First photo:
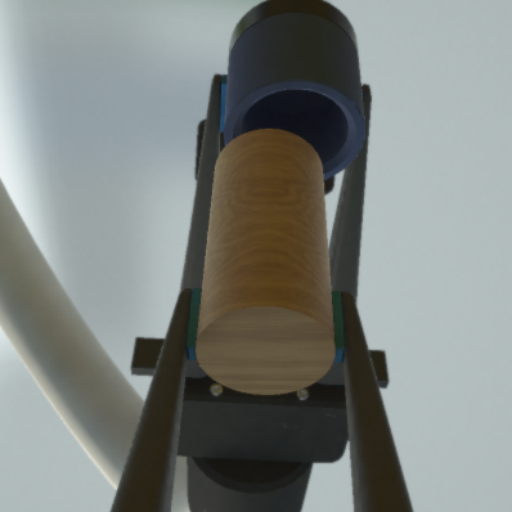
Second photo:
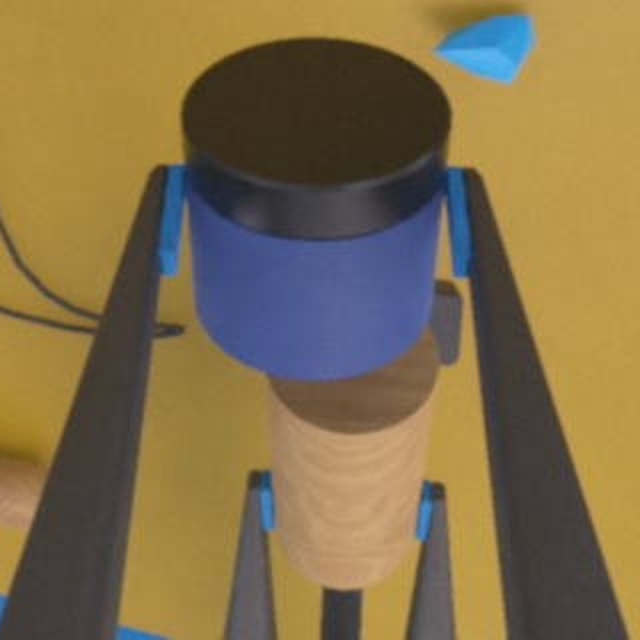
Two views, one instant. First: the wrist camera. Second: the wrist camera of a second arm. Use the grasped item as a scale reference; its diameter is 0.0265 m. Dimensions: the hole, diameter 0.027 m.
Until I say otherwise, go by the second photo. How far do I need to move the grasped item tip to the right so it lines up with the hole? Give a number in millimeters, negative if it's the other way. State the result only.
-6.1
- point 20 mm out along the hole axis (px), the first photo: (295, 198)
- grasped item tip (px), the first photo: (268, 175)
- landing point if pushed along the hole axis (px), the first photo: (269, 146)
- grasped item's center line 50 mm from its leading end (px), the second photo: (345, 506)
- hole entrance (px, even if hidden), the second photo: (313, 292)
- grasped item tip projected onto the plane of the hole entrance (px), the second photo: (354, 308)
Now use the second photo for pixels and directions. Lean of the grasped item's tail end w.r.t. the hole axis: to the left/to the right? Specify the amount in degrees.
right, 0.5°
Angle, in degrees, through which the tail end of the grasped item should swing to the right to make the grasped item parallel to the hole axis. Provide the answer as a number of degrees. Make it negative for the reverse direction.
-0.5
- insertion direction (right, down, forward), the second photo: [0.00, -0.79, -0.62]
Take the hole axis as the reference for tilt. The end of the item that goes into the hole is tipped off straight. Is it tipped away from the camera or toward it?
toward
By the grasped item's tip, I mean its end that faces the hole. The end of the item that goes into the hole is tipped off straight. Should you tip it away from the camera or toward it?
away
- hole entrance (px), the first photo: (294, 137)
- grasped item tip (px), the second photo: (351, 356)
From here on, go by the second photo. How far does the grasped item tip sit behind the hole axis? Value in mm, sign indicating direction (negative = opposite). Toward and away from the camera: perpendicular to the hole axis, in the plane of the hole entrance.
-3.2
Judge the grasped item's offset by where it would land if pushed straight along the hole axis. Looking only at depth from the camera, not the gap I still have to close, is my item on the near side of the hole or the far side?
It's on the near side.
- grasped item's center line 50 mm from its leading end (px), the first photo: (265, 330)
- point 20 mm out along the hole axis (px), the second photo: (311, 382)
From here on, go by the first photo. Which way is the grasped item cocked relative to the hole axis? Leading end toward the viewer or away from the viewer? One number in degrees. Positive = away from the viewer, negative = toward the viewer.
9.6
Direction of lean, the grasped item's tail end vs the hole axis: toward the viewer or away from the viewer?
toward
